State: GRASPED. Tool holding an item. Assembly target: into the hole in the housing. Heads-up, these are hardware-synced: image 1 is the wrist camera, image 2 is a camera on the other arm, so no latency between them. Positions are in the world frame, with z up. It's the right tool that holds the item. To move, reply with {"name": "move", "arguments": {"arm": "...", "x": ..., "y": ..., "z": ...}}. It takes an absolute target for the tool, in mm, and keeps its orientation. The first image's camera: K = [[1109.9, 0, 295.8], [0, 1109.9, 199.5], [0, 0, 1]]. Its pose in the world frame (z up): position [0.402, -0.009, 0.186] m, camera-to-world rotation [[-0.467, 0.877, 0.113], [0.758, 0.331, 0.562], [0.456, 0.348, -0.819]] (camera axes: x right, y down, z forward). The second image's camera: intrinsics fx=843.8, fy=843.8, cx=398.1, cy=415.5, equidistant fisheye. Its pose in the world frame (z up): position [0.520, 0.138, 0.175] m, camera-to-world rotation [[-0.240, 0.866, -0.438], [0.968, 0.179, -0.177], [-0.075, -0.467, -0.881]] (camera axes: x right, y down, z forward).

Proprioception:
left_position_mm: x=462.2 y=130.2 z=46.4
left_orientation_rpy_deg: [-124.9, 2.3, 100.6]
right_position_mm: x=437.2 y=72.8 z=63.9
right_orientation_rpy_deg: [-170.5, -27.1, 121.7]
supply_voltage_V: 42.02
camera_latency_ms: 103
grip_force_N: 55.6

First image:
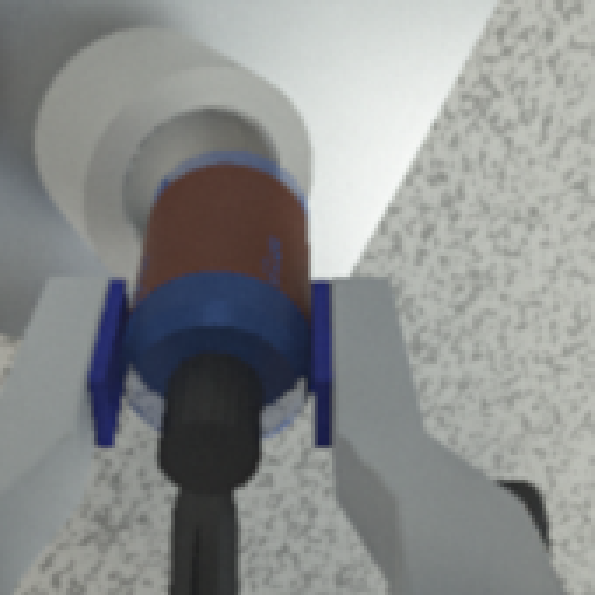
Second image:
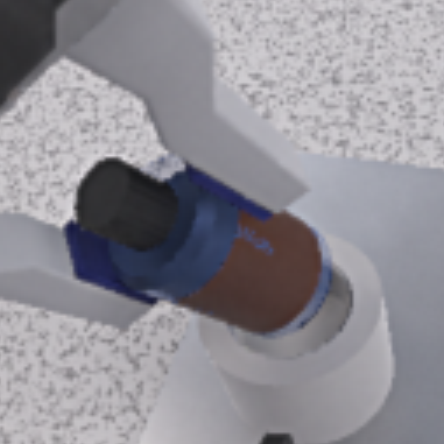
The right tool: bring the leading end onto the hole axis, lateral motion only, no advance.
{"name": "move", "arguments": {"arm": "right", "x": 436.8, "y": 71.5, "z": 63.9}}
